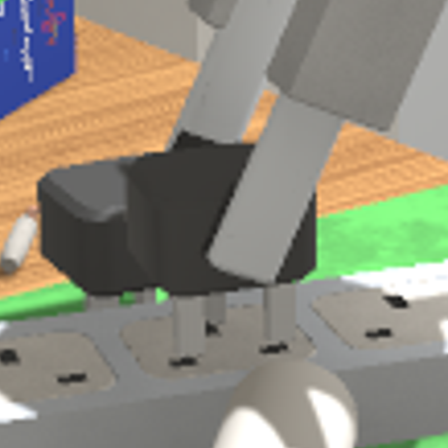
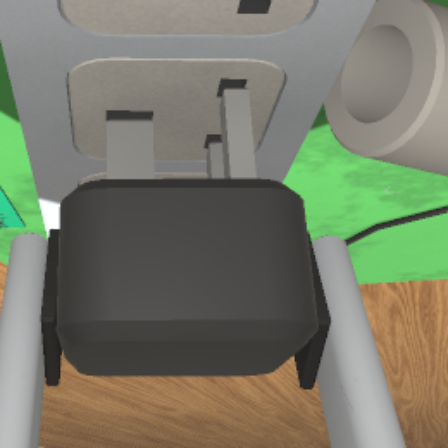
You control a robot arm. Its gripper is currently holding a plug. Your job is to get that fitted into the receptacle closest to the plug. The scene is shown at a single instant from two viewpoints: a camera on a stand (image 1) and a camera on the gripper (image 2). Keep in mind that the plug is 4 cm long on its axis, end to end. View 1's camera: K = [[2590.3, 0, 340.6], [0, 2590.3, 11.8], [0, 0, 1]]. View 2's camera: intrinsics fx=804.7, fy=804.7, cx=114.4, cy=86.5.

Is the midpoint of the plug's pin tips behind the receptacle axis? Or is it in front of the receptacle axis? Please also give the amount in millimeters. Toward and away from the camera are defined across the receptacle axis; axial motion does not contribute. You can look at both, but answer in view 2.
1 mm in front
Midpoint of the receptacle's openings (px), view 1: (216,340)
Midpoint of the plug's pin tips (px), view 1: (222,331)
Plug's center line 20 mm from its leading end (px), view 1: (221,252)
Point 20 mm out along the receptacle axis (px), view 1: (215,261)
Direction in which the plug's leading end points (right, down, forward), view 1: [0.00, 0.96, 0.29]
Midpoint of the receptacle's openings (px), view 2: (171,116)
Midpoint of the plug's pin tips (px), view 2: (171,123)
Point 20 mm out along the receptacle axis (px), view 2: (174,222)
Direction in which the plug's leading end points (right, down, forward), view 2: [0.00, -0.89, 0.46]
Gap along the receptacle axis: 2 mm
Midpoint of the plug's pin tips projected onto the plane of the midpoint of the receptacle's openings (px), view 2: (171,112)
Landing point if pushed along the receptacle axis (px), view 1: (222,339)
